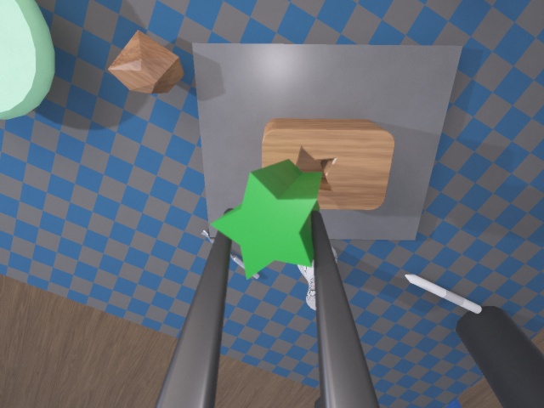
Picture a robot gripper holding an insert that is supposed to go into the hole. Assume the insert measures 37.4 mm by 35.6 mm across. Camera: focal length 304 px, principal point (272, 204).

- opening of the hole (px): (309, 175)
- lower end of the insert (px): (296, 188)
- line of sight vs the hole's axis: 20.8 degrees
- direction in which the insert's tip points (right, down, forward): [0.18, -0.19, 0.97]
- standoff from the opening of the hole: 16.8 mm
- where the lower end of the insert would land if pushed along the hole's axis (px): (295, 179)
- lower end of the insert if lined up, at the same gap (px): (312, 184)
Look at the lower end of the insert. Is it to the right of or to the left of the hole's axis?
left
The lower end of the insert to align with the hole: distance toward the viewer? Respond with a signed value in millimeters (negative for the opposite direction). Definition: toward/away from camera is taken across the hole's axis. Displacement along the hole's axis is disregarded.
0.3
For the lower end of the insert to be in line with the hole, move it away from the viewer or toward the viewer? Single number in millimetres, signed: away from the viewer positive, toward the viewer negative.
-0.3
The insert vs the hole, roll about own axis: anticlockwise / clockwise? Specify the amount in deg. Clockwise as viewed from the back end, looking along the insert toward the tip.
clockwise, 0.7 degrees
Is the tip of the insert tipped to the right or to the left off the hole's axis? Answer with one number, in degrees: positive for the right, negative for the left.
5.8
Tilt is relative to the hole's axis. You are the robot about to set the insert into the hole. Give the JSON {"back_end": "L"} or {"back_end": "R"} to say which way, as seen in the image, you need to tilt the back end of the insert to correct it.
{"back_end": "R"}
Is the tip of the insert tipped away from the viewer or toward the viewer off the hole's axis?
away
